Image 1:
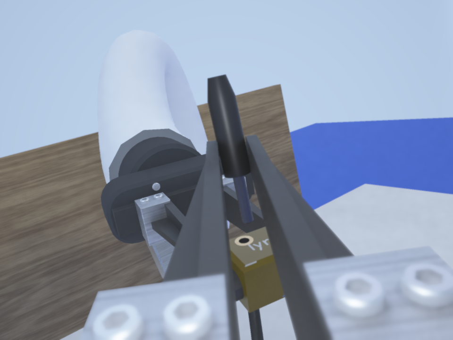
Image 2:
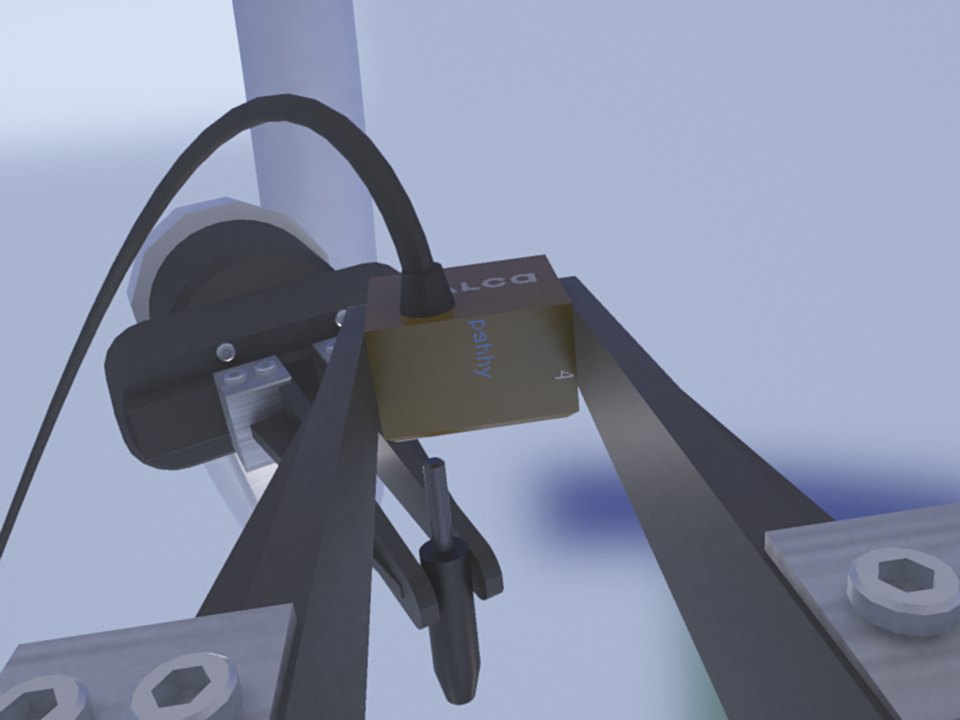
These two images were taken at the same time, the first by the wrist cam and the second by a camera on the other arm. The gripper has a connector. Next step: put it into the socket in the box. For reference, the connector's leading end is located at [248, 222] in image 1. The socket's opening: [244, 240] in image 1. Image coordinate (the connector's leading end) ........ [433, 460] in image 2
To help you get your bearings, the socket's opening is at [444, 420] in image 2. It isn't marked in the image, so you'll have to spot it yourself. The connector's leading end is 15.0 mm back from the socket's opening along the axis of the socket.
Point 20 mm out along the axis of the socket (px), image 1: [237, 194]
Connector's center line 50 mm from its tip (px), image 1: [217, 78]
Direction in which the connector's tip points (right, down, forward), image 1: [0.21, 0.95, 0.25]
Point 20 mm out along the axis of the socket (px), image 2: [460, 525]
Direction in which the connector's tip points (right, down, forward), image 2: [-0.09, -0.95, -0.31]
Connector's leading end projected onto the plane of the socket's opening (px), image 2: [421, 385]
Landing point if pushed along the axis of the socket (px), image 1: [253, 258]

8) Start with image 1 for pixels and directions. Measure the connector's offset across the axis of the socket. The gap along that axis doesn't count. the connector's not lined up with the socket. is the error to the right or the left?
to the right

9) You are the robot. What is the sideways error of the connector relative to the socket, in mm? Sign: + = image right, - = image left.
+2 mm

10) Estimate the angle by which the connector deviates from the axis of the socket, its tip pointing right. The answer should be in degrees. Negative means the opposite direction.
5

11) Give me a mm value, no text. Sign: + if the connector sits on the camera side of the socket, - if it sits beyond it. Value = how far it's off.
14

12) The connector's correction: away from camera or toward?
Away from the camera.

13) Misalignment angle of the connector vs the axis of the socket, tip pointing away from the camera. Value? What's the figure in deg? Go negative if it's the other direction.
-5

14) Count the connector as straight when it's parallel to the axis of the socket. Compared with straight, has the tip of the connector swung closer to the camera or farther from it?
closer
